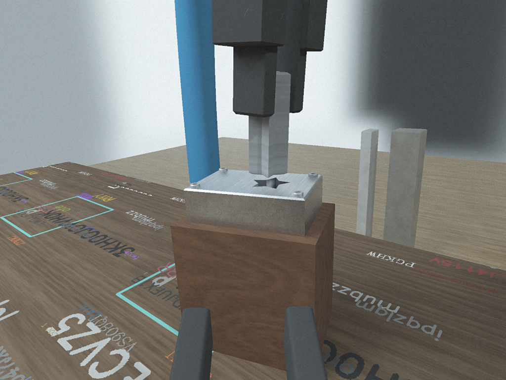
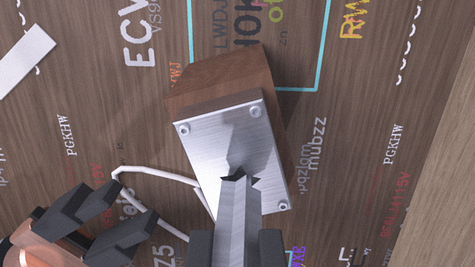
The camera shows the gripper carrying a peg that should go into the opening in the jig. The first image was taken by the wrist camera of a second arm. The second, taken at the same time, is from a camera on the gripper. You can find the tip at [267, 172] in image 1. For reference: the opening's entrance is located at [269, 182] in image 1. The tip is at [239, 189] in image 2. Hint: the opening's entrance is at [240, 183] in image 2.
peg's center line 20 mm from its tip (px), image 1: [268, 142]
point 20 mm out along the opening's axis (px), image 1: [268, 152]
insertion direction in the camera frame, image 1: [0.04, 0.95, 0.30]
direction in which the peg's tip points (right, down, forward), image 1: [0.00, 0.93, 0.37]
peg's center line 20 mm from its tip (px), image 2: [237, 214]
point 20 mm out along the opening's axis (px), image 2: [239, 205]
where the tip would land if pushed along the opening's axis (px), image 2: [239, 182]
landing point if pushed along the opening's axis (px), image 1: [268, 182]
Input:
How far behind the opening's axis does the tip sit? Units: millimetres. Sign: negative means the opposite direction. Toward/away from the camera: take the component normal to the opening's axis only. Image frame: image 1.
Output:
0
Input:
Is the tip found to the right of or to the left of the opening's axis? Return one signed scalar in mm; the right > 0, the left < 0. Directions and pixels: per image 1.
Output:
-1
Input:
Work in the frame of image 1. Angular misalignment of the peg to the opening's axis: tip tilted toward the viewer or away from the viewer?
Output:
away
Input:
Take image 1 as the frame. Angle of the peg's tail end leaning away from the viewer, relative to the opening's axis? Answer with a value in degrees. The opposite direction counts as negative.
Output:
-4
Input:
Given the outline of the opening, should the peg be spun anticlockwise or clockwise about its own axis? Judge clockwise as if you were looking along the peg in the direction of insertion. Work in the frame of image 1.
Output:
anticlockwise
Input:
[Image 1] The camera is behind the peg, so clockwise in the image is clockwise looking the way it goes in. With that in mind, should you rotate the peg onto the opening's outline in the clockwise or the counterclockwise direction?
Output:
Rotate it in the counterclockwise direction.
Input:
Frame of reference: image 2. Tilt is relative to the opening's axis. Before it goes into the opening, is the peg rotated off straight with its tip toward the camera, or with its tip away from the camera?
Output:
It's rotated with its tip toward the camera.
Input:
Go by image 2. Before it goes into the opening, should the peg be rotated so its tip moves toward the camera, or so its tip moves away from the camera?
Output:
It should be rotated so its tip moves away from the camera.
